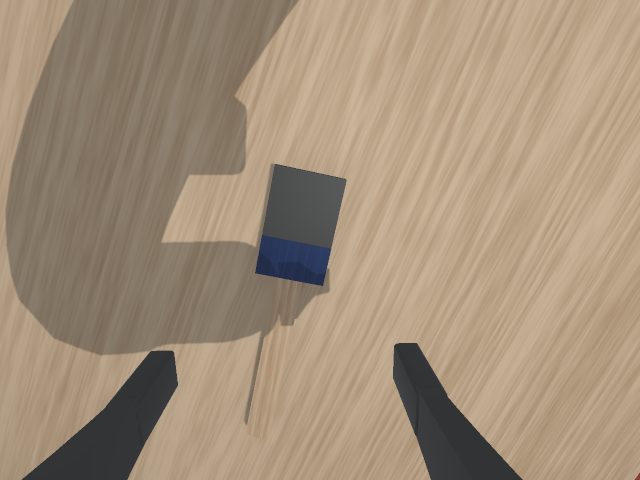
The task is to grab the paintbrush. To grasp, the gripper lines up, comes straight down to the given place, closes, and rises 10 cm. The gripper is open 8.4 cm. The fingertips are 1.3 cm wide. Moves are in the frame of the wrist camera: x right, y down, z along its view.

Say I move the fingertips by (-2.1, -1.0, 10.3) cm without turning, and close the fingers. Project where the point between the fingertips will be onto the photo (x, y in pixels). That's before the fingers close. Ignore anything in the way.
(270, 296)

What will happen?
It's held firmly, and lifts cleanly.
